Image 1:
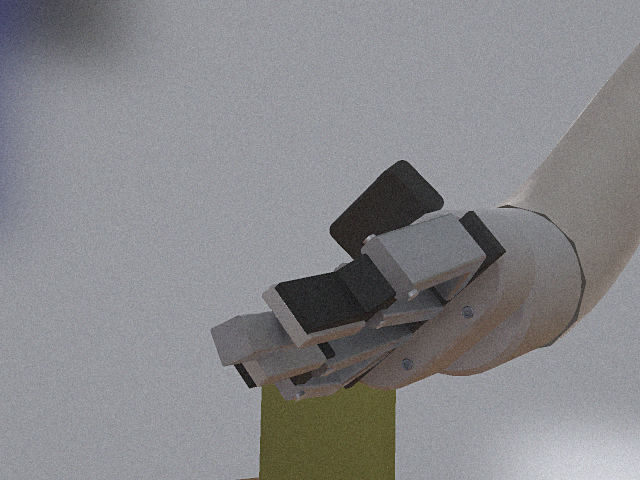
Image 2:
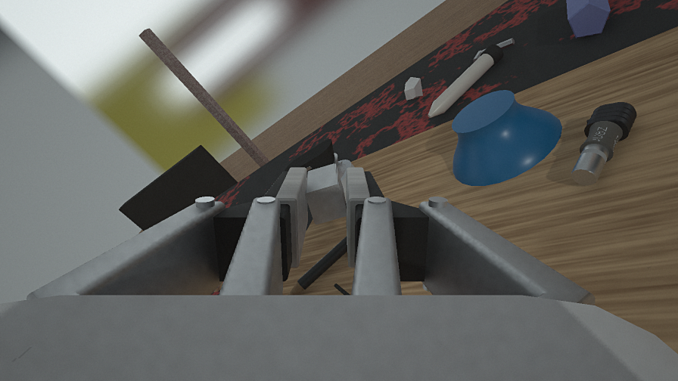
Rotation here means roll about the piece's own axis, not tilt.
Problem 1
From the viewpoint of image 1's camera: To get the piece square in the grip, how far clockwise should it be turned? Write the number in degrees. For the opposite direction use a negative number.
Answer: -16

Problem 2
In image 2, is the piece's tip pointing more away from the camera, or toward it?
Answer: Away

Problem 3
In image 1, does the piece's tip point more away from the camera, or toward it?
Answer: Toward
